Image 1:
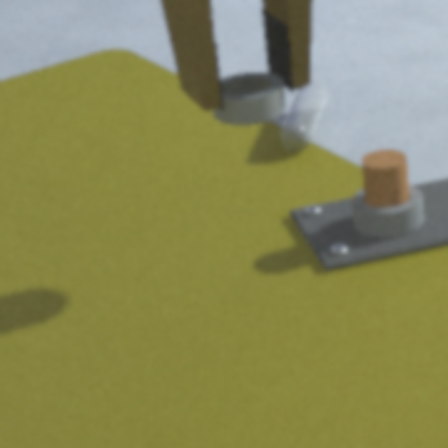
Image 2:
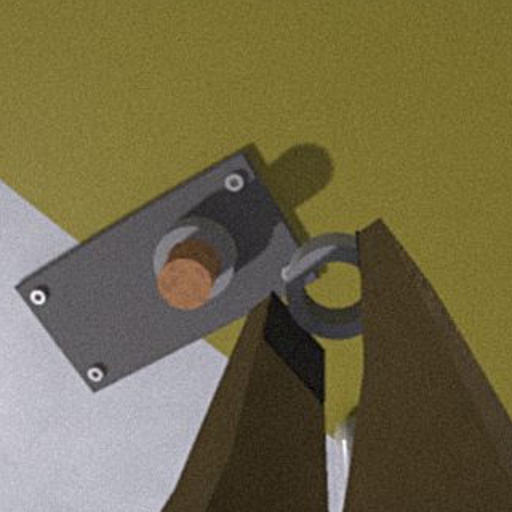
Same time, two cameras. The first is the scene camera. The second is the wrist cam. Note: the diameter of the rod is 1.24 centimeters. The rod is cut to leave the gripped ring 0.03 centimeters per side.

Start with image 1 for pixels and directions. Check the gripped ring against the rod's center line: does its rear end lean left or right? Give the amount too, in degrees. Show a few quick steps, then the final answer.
Leading end at [249, 111]
10 mm back along its center line: [246, 76]
If it were straight, that would be at [246, 76]
The difference has a component of 0.0 px left
At about 3.82 px/mm, that's 0.0 / 3.82 = 0.0 mm
Its rear end leans asin(0.0 / 10) = 0° that way
So: 0°
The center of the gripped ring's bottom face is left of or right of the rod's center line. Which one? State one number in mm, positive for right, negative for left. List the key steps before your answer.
Leading end at [249, 111], rod at [384, 158]
Gap along the axis ≈ 17.3 mm
Pushed straight on, it lands at [255, 170]
Its miss has a component of 129.0 px left
Scale that way ≈ 3.72 px/mm
Offset = 129.0 / 3.72 = 34.7 mm
So: -34.7
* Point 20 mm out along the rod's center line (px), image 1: [379, 90]
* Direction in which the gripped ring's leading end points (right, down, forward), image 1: [0.04, 0.94, 0.35]
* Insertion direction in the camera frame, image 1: [0.04, 0.94, 0.35]
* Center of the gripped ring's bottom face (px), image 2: [336, 278]
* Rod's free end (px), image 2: [184, 284]
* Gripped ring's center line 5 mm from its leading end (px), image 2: [336, 288]
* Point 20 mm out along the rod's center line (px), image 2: [168, 325]
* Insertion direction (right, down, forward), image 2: [0.03, -0.48, 0.88]
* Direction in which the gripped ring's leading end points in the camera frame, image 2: [0.03, -0.48, 0.88]
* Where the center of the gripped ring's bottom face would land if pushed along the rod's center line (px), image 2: [335, 246]
